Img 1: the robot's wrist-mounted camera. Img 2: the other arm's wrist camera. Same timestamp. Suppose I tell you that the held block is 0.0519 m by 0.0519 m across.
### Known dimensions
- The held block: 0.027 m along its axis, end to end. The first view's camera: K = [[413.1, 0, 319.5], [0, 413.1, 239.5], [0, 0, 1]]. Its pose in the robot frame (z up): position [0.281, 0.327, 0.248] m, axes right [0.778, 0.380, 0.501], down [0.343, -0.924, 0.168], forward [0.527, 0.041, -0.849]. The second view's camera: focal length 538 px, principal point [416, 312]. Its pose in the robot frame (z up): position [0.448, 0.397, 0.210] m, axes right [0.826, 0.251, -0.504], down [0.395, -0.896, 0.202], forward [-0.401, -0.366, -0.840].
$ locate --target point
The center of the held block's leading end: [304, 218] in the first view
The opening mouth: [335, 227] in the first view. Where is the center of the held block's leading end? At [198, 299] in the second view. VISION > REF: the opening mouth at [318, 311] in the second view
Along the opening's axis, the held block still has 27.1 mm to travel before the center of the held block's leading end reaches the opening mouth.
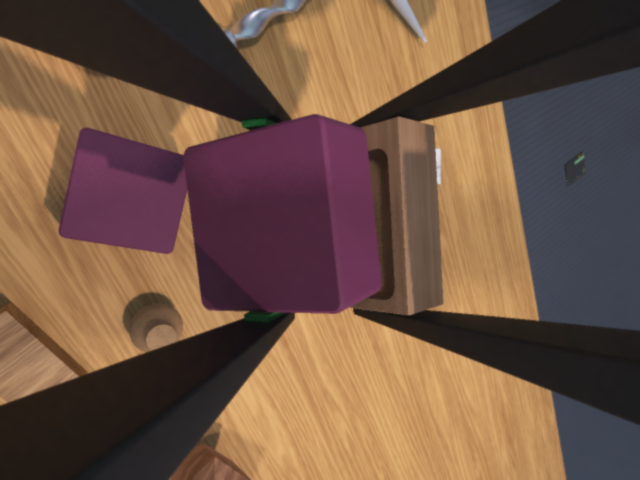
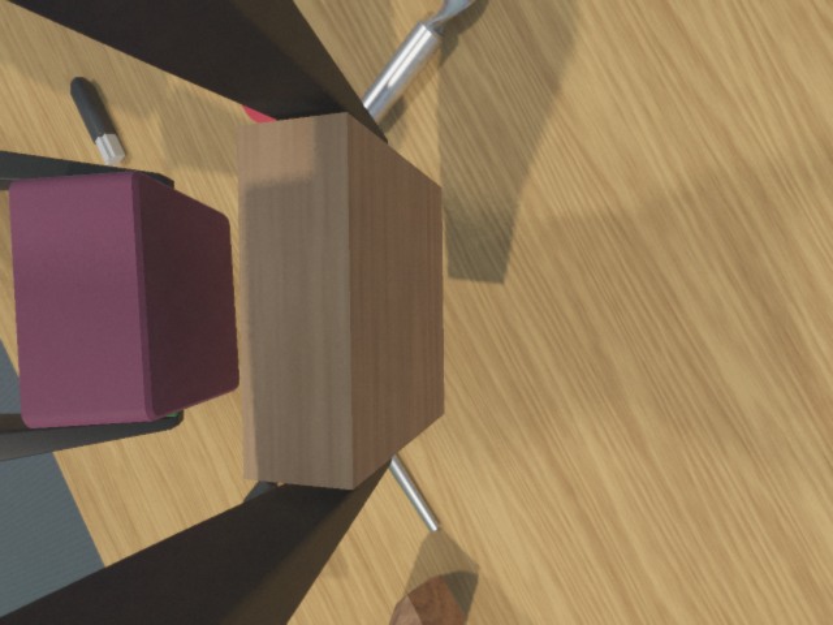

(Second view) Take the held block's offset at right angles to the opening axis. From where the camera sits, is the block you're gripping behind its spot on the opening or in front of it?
In front
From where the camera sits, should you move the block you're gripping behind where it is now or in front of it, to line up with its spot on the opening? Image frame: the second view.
Behind
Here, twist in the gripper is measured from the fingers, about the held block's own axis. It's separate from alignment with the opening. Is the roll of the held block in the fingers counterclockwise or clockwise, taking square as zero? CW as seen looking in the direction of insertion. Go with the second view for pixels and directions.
Counterclockwise
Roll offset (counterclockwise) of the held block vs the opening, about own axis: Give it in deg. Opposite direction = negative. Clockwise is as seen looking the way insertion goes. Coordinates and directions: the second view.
1
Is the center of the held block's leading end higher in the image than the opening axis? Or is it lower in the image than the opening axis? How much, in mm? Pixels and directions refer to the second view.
4 mm higher
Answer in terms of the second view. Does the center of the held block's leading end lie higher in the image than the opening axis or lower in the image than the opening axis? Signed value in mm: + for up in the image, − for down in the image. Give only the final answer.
4
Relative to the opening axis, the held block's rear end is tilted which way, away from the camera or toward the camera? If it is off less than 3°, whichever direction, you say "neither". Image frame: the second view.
Toward
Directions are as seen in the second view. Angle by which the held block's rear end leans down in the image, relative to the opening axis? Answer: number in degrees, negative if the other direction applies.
3
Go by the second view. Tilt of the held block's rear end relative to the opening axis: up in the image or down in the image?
Down
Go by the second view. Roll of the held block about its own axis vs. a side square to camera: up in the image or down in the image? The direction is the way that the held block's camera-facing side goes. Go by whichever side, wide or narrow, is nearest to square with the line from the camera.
Up
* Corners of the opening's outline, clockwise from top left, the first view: [288, 169], [387, 145], [395, 301], [295, 291]
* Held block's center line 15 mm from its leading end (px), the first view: [278, 220]
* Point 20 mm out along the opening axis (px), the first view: [298, 229]
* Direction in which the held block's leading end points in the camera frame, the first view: [0.50, -0.10, 0.86]
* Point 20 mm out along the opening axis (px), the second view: [251, 312]
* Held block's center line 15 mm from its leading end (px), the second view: [139, 303]
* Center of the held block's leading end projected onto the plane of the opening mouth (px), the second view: [294, 297]
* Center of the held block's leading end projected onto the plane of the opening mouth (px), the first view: [357, 216]
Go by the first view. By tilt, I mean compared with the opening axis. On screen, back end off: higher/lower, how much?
Lower, 3°
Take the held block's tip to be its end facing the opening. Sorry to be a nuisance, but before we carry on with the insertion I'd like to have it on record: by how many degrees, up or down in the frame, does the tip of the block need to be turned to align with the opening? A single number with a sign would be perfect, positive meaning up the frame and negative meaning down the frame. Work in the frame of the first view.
-3°
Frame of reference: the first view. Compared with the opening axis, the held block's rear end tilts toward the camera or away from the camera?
Toward
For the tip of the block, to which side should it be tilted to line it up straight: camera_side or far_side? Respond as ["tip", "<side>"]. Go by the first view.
["tip", "camera_side"]
